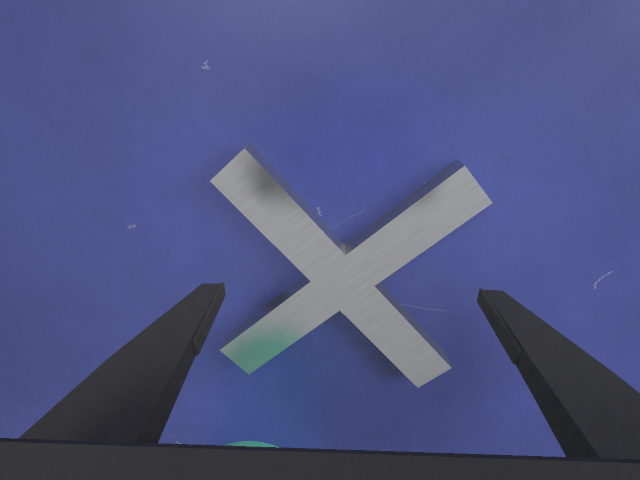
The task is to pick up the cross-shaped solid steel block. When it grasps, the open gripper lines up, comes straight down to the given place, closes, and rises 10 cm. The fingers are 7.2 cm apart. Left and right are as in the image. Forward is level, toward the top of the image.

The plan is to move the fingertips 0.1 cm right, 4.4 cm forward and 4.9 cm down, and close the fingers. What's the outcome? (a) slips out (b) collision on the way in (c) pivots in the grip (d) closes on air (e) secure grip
d

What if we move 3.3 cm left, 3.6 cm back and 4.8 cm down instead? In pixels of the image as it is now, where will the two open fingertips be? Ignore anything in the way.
(185, 299) and (351, 303)

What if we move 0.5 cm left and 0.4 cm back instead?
(211, 301) and (459, 307)
